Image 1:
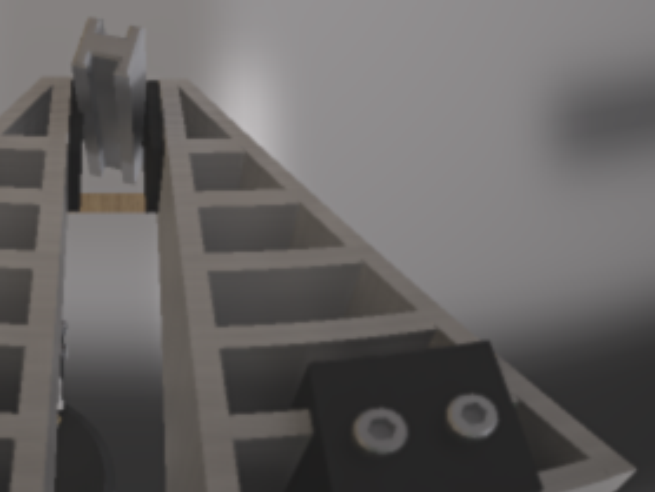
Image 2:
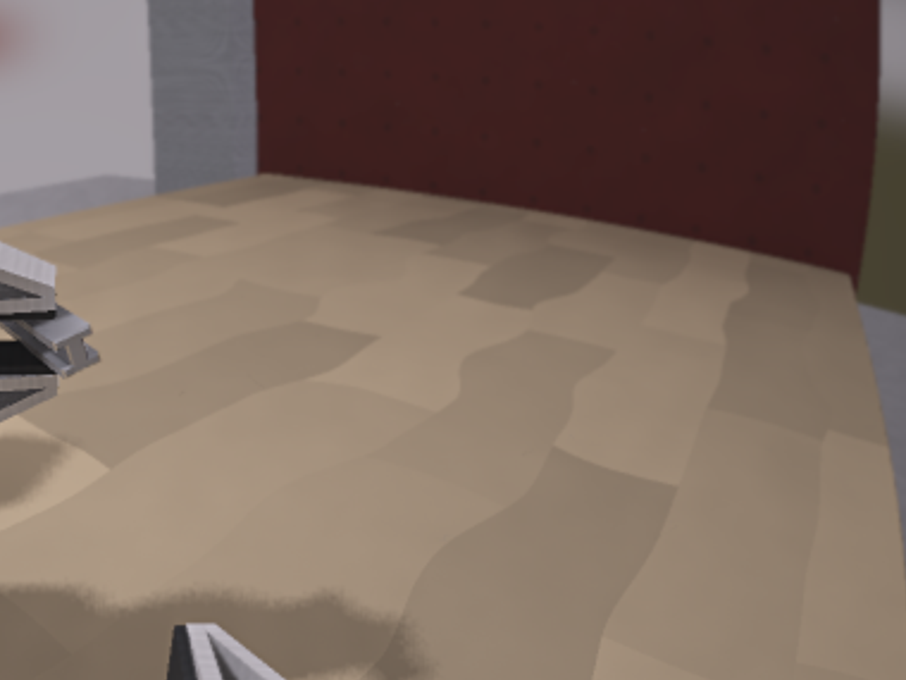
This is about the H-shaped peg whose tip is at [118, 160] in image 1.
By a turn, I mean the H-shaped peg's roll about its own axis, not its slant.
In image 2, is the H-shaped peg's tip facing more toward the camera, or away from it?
Toward

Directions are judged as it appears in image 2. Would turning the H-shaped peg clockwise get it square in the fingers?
Yes
